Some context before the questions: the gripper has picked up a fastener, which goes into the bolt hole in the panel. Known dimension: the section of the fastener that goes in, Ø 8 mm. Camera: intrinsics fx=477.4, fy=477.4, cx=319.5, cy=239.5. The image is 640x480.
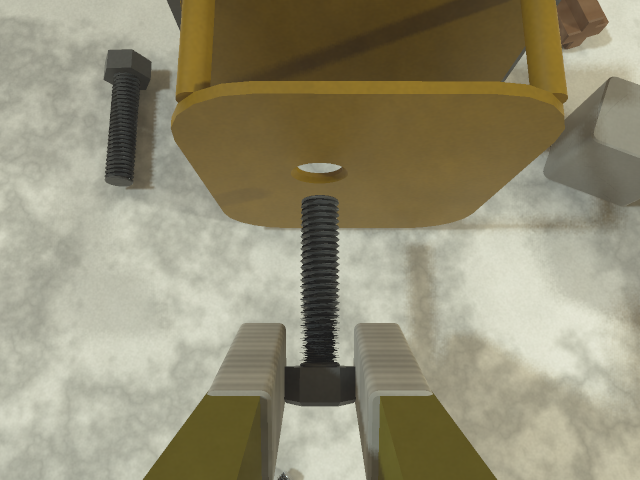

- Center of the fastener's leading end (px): (320, 200)
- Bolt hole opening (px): (319, 173)
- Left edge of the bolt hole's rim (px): (296, 173)
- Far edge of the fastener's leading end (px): (319, 205)
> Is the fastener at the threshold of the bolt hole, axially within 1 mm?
No
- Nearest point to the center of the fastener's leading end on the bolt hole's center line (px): (319, 195)
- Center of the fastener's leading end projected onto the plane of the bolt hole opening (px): (320, 179)
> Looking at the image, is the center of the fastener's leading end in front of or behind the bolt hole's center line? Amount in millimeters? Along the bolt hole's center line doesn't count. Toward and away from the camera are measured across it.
3 mm behind
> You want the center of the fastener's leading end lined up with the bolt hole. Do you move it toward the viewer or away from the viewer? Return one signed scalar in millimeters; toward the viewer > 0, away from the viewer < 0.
+3
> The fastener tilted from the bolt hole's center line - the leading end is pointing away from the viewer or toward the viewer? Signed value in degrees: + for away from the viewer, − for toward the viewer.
0
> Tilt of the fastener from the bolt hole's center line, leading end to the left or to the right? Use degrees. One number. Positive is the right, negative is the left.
0
